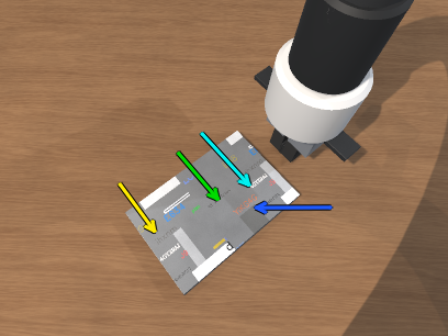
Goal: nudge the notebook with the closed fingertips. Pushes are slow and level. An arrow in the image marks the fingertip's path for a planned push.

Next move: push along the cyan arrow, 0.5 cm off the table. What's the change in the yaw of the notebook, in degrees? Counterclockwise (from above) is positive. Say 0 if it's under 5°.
-34
